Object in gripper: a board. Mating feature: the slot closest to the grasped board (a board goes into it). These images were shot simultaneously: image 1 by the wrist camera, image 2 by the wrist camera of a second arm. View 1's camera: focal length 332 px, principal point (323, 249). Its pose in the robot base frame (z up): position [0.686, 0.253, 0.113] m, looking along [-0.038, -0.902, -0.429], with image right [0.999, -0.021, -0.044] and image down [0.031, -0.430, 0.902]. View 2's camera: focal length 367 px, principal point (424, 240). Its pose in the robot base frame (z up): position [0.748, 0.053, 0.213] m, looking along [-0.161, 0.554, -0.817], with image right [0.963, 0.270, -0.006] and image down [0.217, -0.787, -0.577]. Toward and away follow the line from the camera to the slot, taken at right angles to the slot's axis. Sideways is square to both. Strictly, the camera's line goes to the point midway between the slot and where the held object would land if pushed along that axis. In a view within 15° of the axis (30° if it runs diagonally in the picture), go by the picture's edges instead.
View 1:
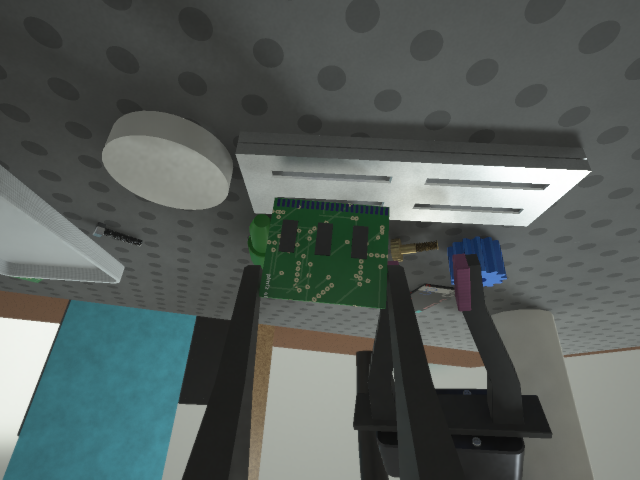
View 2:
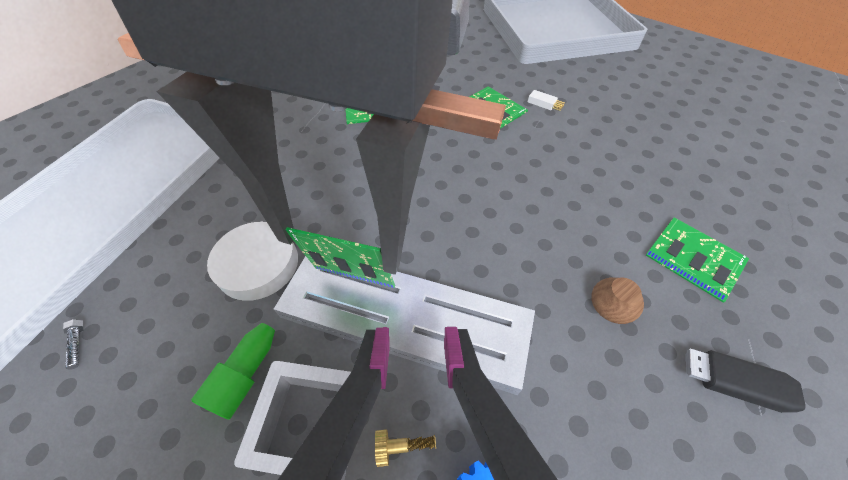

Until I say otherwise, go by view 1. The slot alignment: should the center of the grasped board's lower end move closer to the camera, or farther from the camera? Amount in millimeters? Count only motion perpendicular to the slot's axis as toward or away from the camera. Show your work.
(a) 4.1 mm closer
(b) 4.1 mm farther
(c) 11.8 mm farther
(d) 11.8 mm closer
View 1: leading end at (331, 202), slot at (330, 177)
View 2: leading end at (354, 276), slot at (359, 279)
Let g be the gap along the axis, d the offset away from view 1's camera, and s the offset to the right in view 1
s ≈ 0.8 mm
In view 1 it looks 10.3 mm out along the axis: 0.79 g + 0.61 d = 10.3
In view 2 it looks 1.8 mm out along the axis: 0.51 g - 0.68 d - 0.52 s = 1.8
Solving: g = 9.9 mm, d = 4.1 mm
Answer: a
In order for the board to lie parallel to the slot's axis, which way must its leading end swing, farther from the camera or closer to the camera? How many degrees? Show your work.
If it were straight, the board would be seen about 57° from end-on
It's seen about 63° from end-on
Its tail end leans 63 - 57 = 6° farther from the camera, so its leading end points closer to the camera
Answer: Farther, 6 degrees
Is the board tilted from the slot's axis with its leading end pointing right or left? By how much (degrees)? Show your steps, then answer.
Leading end at (331, 202)
30 mm back along its center line: (324, 273)
If it were straight, that would be at (328, 270)
The difference has a component of 4.2 px left
At about 2.66 px/mm, that's 4.2 / 2.66 = 1.6 mm
Its tail end leans asin(1.6 / 30) = 3° that way, so its leading end points right
Answer: Right, 3 degrees
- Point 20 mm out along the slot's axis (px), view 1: (329, 218)
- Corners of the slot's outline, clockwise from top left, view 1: (271, 171), (390, 177), (389, 182), (272, 176)
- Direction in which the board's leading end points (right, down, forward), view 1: [0.10, -0.94, 0.33]
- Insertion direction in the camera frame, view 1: [0.04, -0.90, 0.43]
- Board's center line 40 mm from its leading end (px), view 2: (332, 240)
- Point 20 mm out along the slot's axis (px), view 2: (353, 260)
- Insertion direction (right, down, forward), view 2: [0.01, 0.58, 0.82]
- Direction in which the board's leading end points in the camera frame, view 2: [0.09, 0.50, 0.86]
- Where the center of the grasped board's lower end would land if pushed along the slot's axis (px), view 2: (357, 285)
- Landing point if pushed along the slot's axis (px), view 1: (332, 183)
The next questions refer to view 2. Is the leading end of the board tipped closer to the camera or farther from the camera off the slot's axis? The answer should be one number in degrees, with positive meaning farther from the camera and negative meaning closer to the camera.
3
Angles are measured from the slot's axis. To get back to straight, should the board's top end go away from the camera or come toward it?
Away
